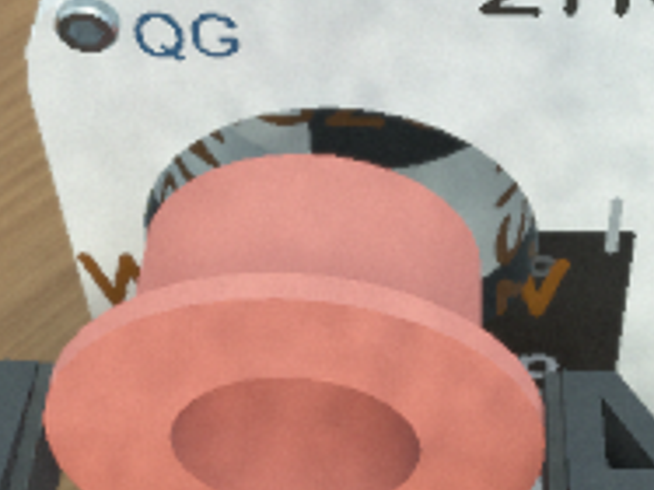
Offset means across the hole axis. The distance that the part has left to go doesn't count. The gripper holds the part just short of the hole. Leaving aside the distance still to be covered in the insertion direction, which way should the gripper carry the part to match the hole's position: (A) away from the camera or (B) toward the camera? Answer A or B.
A
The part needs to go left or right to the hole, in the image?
Right
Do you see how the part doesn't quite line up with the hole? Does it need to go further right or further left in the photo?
It needs to go further right.
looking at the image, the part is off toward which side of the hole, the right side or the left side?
the left side
